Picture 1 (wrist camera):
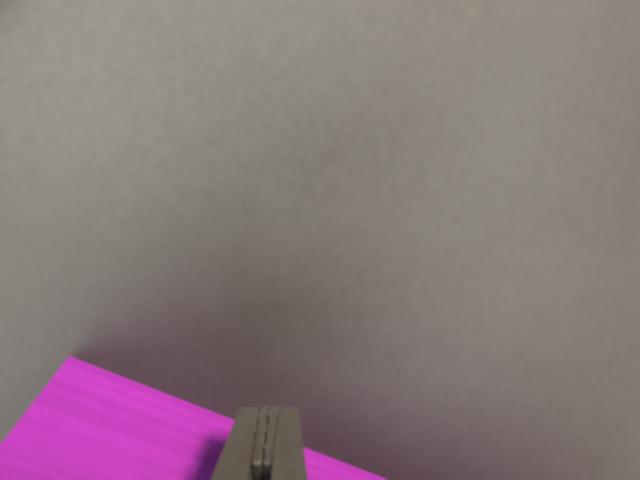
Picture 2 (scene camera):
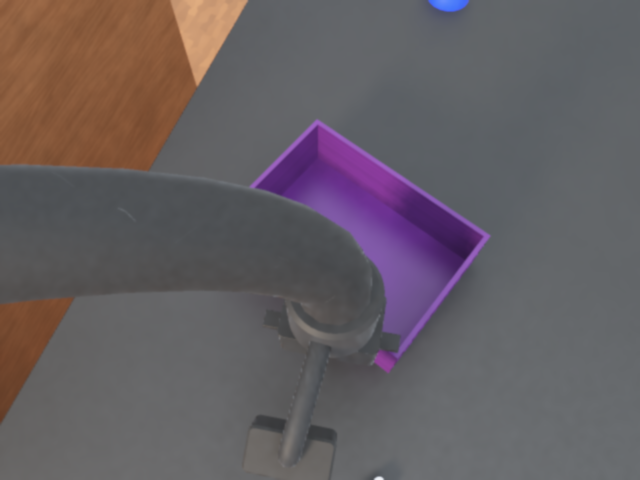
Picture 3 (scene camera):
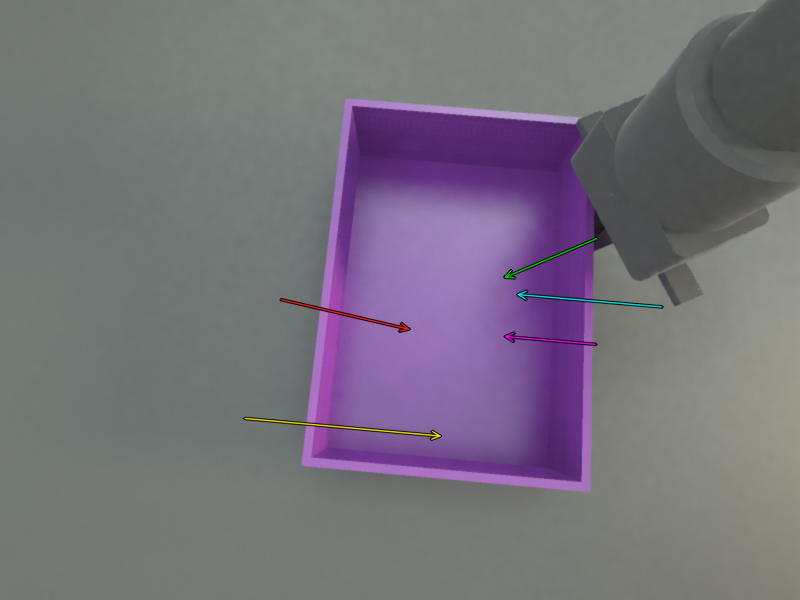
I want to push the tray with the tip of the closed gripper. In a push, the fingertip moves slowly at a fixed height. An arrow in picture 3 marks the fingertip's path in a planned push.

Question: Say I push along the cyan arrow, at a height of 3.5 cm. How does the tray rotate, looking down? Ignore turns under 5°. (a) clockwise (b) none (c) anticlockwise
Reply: b
